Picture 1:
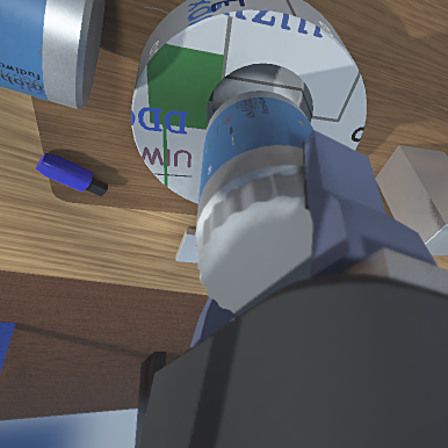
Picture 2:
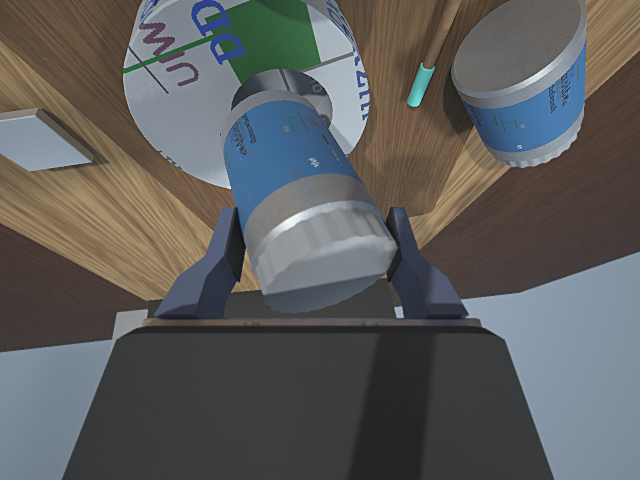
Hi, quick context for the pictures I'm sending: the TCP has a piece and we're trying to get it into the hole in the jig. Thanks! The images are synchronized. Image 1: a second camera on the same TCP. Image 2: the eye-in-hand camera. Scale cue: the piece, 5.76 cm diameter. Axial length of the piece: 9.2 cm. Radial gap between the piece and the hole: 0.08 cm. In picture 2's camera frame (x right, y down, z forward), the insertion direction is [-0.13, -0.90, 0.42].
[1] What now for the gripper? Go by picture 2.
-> Swing the piece's back end 12° left and 9° away from the camera, pivoting on its leading end. Shift the piece 0.0067 m right. Then slide it straight in.
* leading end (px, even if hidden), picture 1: [259, 145]
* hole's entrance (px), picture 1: [261, 117]
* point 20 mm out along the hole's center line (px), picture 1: [266, 140]
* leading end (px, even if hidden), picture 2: [273, 140]
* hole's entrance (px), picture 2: [283, 118]
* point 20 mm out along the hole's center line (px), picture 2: [286, 143]
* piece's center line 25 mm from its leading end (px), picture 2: [285, 168]
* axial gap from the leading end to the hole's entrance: 0.0170 m
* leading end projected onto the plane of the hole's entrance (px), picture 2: [271, 118]
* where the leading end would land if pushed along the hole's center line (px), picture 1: [255, 126]
